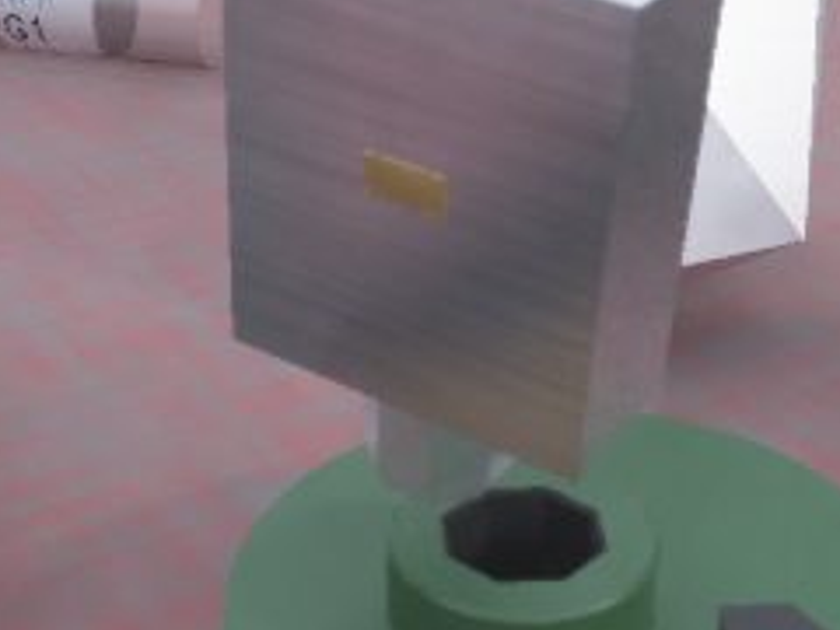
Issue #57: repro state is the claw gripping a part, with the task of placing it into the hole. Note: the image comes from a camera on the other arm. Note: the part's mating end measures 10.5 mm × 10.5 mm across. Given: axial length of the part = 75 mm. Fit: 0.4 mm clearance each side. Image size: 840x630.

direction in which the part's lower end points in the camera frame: [-0.08, 0.82, 0.57]
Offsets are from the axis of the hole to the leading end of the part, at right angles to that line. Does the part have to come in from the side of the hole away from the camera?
Yes
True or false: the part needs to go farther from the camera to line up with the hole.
False
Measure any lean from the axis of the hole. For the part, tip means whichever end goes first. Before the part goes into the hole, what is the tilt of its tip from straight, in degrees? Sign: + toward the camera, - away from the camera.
-6°
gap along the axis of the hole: 5.1 mm
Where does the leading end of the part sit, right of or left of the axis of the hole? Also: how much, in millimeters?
6.4 mm left
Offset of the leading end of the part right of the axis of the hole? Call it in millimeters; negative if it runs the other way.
-6.4
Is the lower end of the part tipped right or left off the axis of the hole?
left
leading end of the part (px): (439,463)
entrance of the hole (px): (523,532)
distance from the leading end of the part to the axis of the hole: 6.6 mm
